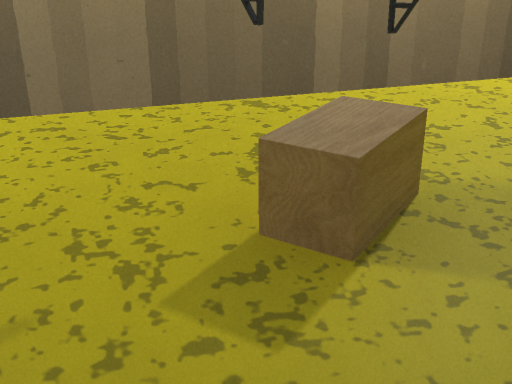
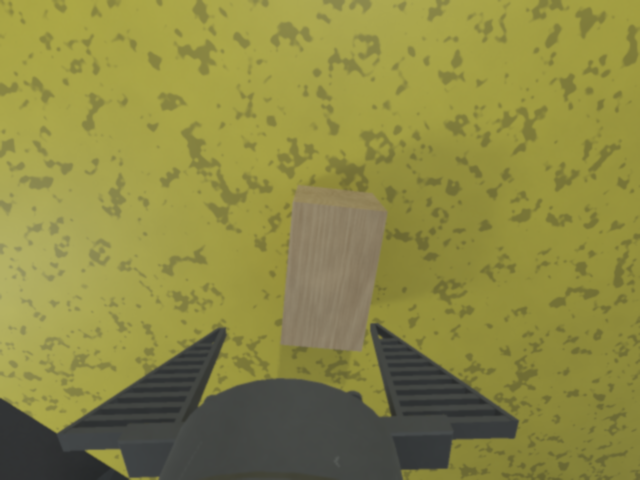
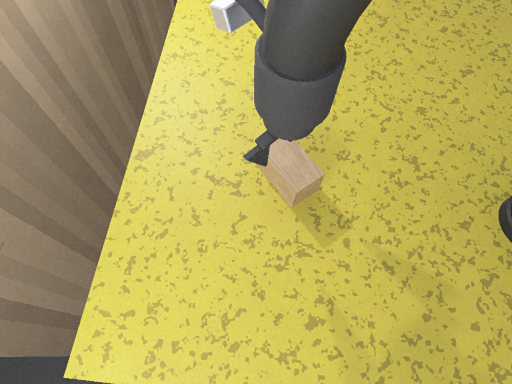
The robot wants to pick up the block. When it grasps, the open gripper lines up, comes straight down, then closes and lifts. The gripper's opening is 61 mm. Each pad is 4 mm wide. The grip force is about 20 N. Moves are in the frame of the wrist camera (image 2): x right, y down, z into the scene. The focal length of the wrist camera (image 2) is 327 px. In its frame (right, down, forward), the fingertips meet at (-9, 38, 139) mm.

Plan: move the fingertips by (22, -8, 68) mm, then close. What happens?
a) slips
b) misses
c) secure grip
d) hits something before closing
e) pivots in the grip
d
